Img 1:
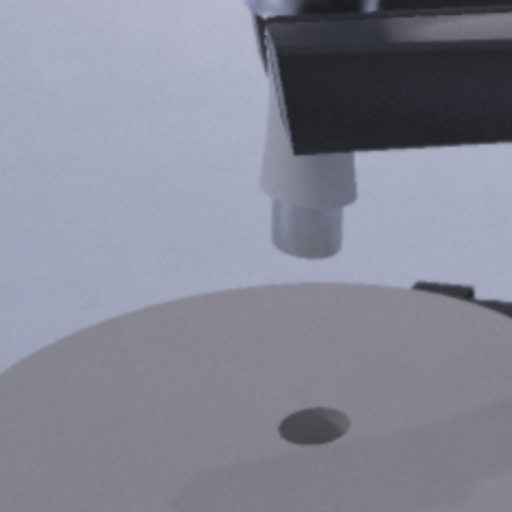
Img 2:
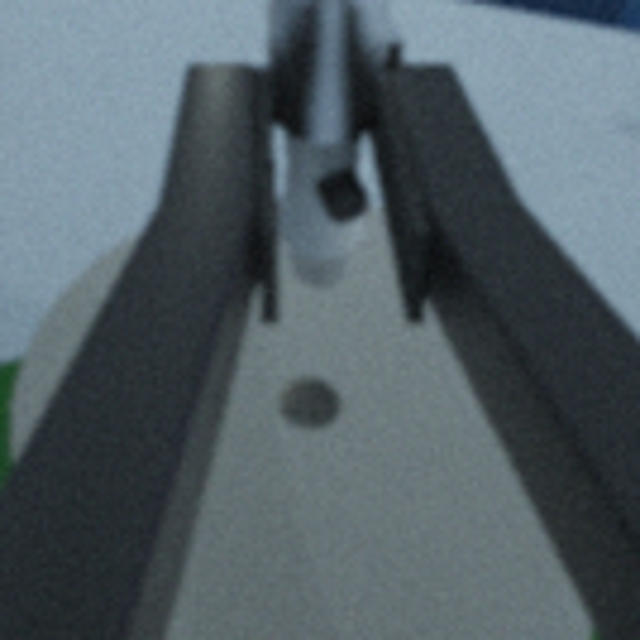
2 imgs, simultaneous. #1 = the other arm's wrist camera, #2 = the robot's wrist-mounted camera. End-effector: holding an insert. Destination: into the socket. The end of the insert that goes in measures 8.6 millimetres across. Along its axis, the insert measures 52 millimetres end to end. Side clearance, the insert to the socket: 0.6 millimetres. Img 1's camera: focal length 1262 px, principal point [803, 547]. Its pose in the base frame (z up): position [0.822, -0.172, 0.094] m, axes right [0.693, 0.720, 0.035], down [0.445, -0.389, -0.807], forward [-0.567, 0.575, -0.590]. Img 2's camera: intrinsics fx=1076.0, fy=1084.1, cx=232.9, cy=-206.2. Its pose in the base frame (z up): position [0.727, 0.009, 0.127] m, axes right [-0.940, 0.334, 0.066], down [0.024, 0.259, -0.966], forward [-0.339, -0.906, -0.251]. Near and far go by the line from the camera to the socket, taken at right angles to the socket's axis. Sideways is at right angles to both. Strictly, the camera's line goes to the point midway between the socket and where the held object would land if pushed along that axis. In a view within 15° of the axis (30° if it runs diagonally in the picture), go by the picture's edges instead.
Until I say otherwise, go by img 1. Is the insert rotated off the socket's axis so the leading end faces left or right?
Left
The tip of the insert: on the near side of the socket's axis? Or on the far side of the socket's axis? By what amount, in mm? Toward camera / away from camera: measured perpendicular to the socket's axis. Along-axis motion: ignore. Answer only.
0.8 mm to the far side
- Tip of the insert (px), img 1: [306, 244]
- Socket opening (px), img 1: [314, 426]
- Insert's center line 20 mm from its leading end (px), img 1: [312, 94]
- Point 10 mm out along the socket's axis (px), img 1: [303, 366]
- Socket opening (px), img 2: [309, 402]
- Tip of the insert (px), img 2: [319, 263]
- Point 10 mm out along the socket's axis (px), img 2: [310, 348]
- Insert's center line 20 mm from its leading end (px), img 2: [322, 157]
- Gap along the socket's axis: 27.6 mm
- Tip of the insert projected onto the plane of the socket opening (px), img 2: [315, 420]
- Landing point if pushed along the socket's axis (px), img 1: [337, 420]
